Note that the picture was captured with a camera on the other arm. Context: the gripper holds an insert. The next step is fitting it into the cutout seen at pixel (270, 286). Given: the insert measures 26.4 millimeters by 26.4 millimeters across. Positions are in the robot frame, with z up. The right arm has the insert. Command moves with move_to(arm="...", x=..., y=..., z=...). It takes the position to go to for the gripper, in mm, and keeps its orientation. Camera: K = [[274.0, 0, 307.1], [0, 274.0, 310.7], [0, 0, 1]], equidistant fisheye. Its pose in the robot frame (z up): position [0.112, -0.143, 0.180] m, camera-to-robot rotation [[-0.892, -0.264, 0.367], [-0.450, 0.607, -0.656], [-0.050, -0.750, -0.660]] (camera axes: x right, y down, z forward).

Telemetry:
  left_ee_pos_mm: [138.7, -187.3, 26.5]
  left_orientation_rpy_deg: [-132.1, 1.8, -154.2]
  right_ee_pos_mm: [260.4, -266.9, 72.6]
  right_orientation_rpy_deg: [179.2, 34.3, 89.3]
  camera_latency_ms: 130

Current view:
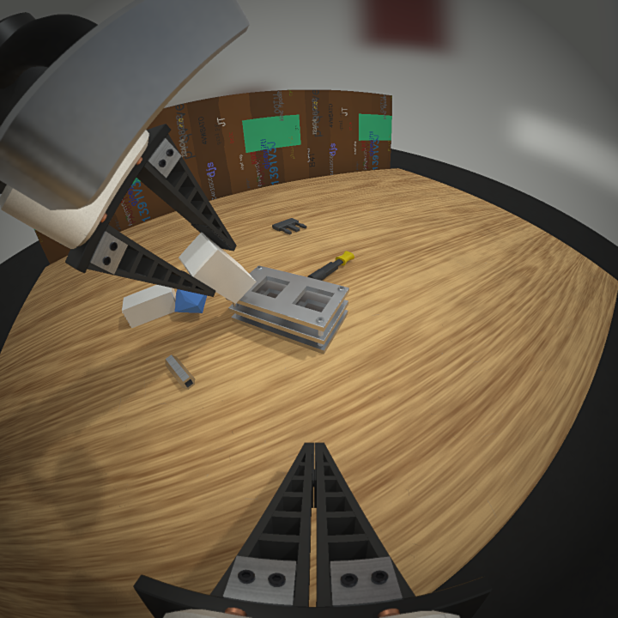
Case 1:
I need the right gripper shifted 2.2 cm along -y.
move_to(arm="right", x=260.4, y=-288.9, z=72.6)
